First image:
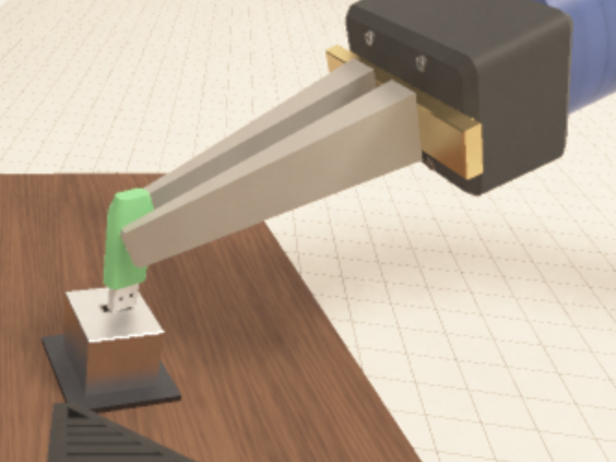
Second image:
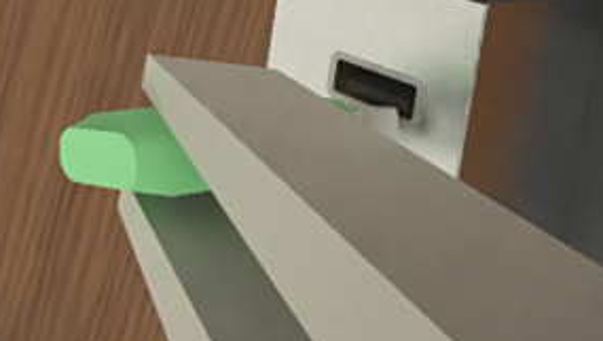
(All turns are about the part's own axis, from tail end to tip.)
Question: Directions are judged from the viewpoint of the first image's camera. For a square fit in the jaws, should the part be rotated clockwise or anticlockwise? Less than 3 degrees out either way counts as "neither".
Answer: Clockwise
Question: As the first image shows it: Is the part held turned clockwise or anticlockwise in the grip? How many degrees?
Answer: Anticlockwise, 22 degrees
